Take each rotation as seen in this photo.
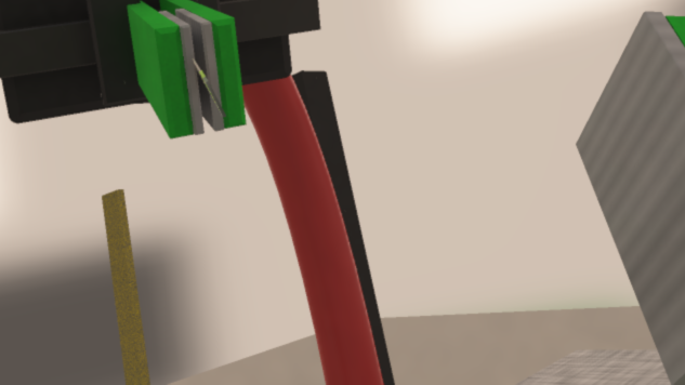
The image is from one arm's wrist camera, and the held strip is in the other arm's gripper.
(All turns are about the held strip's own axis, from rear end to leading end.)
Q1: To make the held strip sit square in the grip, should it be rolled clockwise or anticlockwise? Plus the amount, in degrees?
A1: Clockwise, 19 degrees
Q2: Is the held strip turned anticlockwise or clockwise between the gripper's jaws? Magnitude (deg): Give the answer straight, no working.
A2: Anticlockwise, 19 degrees
